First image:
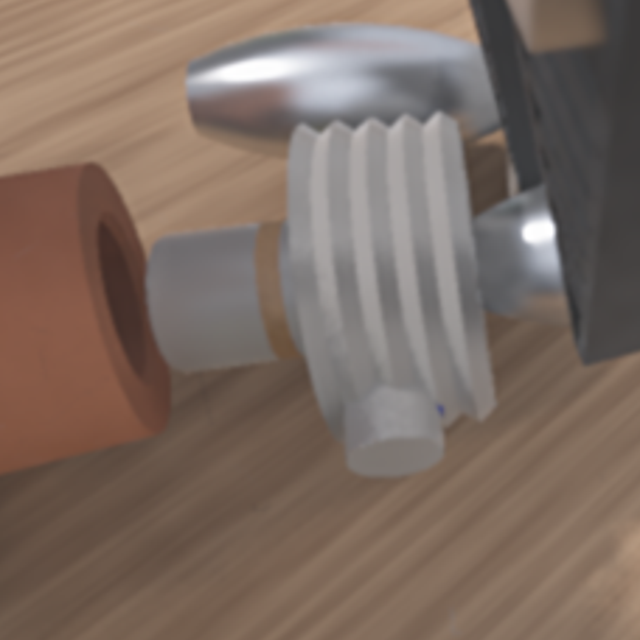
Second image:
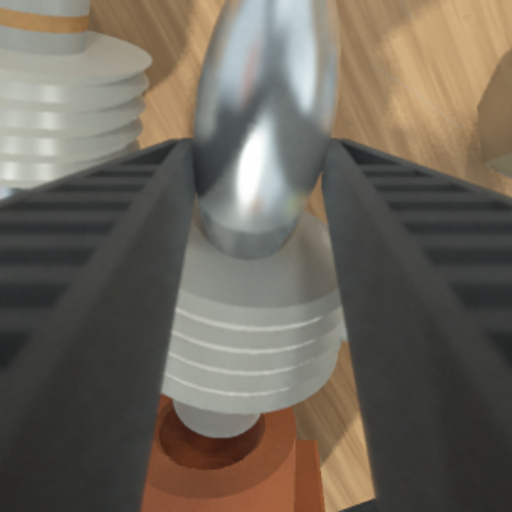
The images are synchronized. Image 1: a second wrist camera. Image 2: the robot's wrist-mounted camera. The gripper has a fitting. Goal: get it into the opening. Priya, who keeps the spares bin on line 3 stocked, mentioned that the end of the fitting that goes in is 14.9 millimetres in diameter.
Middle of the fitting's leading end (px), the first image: (172,303)
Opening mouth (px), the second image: (209,424)
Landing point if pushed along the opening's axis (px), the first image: (132,312)
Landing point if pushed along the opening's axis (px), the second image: (217,421)
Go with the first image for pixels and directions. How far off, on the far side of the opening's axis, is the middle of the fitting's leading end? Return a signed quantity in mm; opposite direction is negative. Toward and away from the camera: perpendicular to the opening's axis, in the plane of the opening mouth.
-0.2
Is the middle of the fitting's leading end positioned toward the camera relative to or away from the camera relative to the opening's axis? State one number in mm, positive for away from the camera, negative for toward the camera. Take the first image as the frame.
-0.2
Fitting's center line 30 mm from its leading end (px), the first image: (461,267)
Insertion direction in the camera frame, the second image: [0.00, 0.95, 0.32]
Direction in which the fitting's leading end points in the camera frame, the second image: [-0.15, 0.92, 0.37]
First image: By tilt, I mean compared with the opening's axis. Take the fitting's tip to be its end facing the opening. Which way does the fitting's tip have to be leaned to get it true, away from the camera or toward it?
Toward
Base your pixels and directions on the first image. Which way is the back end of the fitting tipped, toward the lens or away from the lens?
Toward the lens
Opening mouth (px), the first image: (129,298)
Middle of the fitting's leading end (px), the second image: (217,403)
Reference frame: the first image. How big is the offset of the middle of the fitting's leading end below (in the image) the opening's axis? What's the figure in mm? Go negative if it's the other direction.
+1.5
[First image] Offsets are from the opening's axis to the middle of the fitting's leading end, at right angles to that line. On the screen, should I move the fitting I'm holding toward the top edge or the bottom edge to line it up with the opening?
top
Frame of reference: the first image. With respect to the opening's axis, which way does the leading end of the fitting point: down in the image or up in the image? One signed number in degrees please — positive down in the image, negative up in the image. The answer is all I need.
-5
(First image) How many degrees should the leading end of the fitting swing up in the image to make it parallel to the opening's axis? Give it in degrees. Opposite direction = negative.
-5
